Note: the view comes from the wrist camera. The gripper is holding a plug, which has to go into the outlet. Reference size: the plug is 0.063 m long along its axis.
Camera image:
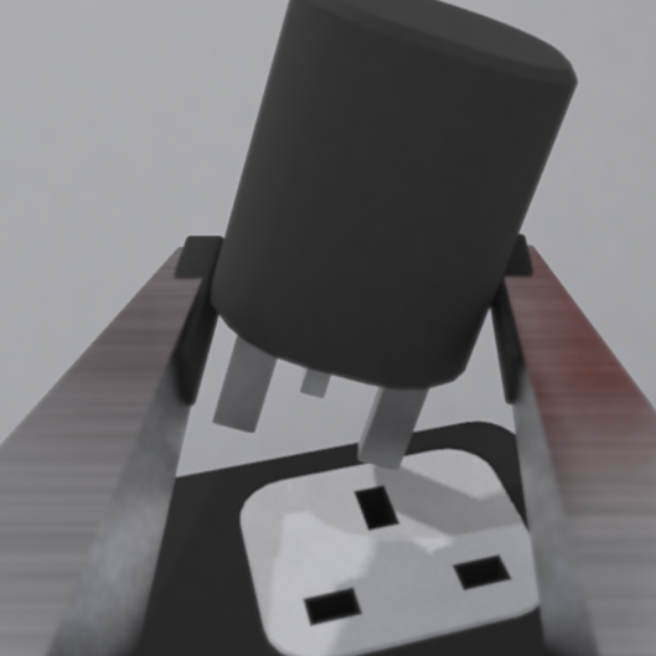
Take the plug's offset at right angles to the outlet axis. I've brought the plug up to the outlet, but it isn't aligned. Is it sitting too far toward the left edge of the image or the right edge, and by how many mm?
The left edge, 11 mm

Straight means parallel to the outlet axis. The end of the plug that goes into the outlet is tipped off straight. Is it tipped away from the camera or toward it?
toward

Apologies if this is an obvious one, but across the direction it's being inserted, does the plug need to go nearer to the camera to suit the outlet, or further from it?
nearer

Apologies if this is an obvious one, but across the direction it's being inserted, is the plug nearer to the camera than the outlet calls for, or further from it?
further

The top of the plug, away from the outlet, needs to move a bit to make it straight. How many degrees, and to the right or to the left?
18° to the left

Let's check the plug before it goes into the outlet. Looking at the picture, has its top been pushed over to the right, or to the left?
Right

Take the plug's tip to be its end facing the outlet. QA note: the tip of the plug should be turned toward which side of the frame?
Right

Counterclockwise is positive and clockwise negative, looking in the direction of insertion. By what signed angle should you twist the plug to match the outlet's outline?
+16°

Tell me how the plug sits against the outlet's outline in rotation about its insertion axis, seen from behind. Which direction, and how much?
Clockwise, 16 degrees

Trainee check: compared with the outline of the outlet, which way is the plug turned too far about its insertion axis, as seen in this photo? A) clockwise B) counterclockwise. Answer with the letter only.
A
